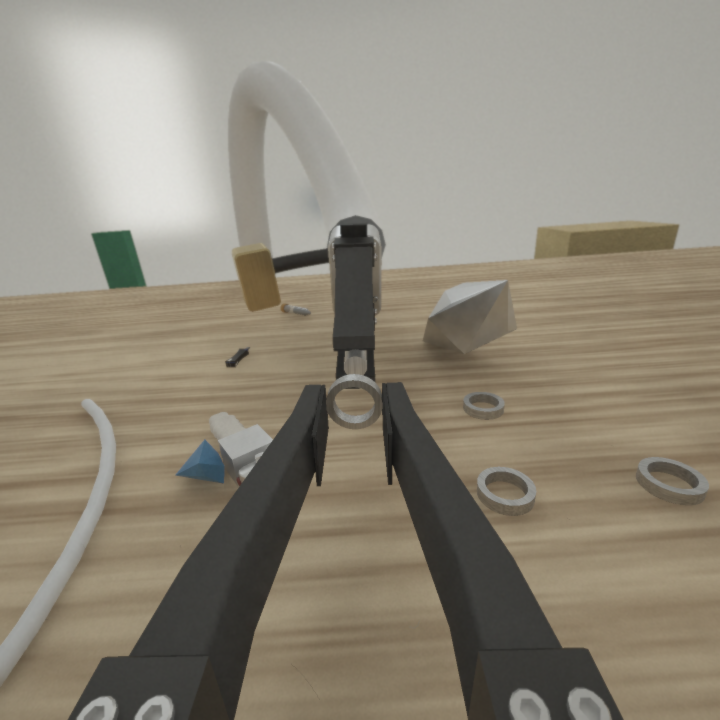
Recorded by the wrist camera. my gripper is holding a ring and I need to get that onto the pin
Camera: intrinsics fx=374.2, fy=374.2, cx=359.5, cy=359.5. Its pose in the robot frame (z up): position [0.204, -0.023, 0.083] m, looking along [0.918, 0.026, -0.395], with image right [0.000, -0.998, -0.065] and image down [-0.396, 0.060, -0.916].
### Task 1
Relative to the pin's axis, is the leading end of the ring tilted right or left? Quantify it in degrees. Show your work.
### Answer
Leading end at (354, 398)
10 mm back along its center line: (353, 411)
If it were straight, that would be at (354, 411)
The difference has a component of 1.3 px left
At about 2.54 px/mm, that's 1.3 / 2.54 = 0.5 mm
Its rear end leans asin(0.5 / 10) = 3° that way, so its leading end points right
Final answer: right, 3°

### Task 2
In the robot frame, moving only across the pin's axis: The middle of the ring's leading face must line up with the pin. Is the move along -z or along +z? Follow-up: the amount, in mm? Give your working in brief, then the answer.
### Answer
Move right ≈ -0.2 mm, along [0.00, -1.00, -0.09]
Move to the far side ≈ -1.8 mm, along [0.00, 0.09, -1.00]
z: -0.2 × -0.09 + -1.8 × -1.0 = 1.8 mm
Final answer: +z, 1.8 mm

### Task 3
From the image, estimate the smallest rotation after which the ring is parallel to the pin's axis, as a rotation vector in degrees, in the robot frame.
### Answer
[0, 0, 3]

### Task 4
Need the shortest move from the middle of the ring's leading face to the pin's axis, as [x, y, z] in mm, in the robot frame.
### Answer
[0.0, 0.0, 1.8]

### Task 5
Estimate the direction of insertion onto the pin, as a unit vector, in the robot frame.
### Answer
[1.00, 0.00, 0.00]
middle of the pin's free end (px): (355, 367)
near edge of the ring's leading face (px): (355, 373)
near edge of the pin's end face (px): (355, 356)
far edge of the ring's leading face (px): (354, 421)
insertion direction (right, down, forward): [0.00, -0.40, 0.92]
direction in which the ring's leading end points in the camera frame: [0.05, -0.40, 0.91]
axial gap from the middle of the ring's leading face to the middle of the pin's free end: 27.7 mm
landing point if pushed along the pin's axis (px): (355, 370)
